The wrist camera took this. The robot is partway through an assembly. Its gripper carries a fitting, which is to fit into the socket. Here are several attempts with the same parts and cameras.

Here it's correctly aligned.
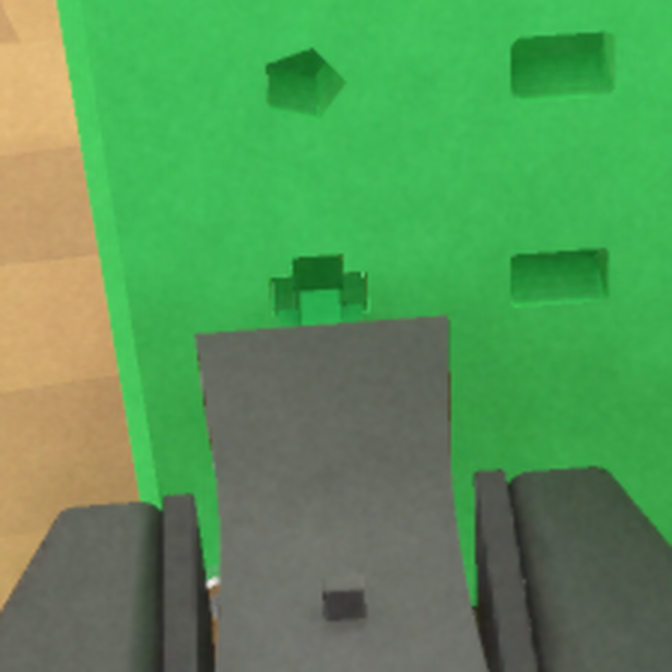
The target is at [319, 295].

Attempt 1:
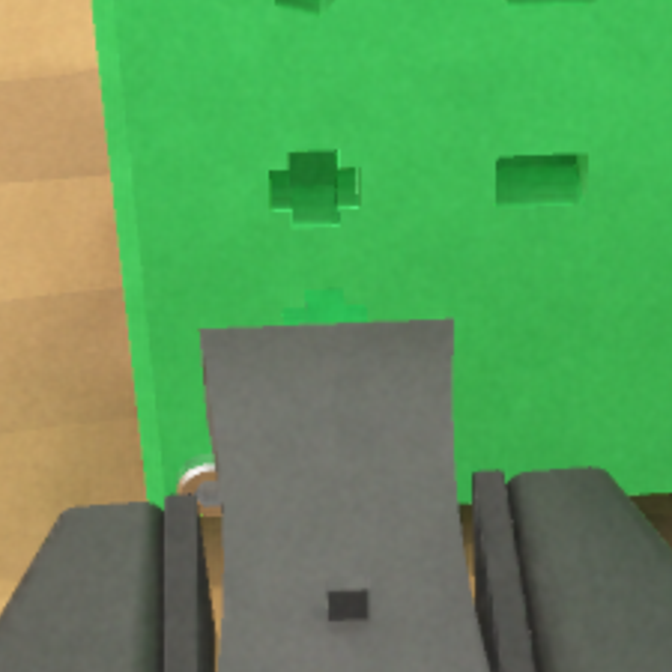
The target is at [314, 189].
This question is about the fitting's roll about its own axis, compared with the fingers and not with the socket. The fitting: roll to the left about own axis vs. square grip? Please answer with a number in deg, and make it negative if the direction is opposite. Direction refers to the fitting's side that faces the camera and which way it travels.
-2.2
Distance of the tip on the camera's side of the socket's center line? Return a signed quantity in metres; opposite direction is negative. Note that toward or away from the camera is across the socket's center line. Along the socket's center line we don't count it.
0.0000

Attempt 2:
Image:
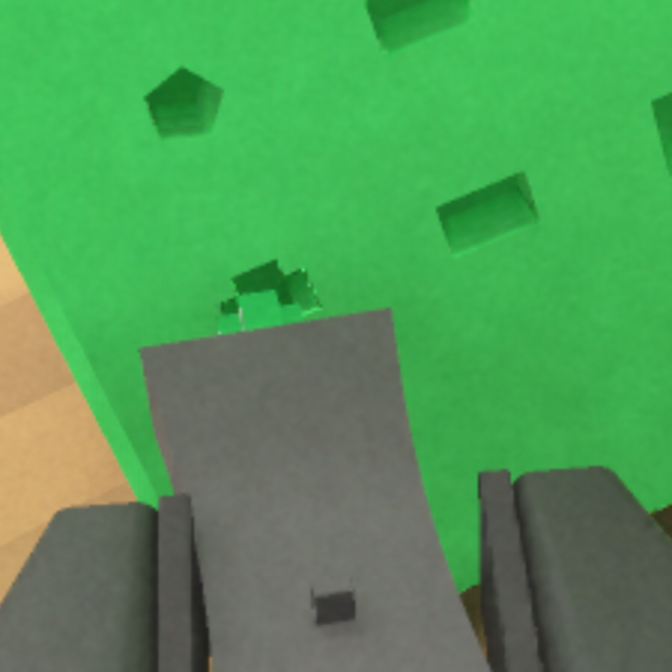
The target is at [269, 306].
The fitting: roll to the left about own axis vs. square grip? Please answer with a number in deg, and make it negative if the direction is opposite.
0.8
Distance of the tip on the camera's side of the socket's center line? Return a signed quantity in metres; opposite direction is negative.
0.0022

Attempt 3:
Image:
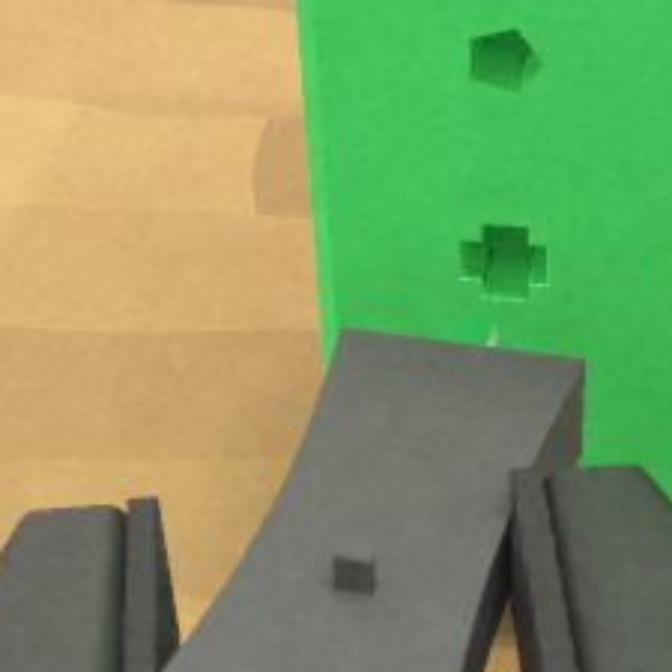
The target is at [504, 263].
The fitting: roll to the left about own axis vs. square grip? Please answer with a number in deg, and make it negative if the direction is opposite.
-1.8
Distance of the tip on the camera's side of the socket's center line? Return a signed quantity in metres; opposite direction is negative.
0.0022

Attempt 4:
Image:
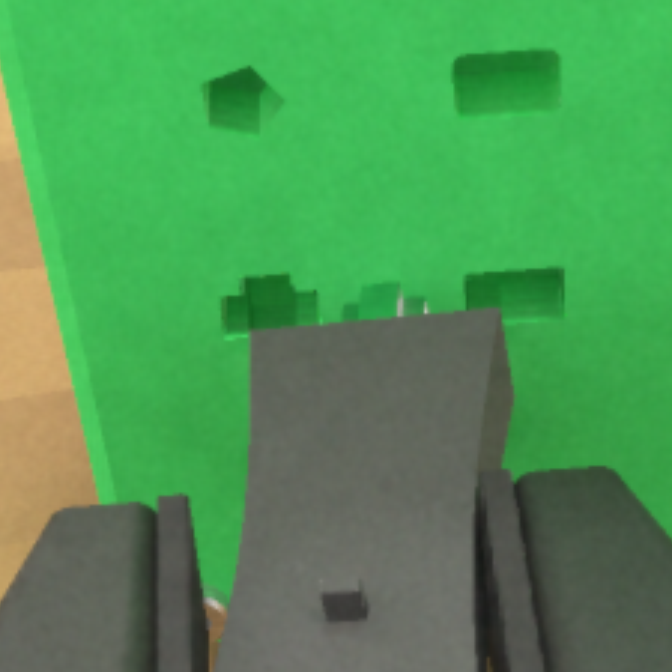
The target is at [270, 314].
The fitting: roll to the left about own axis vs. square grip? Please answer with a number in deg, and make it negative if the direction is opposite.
7.3
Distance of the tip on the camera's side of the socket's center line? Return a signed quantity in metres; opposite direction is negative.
0.0002
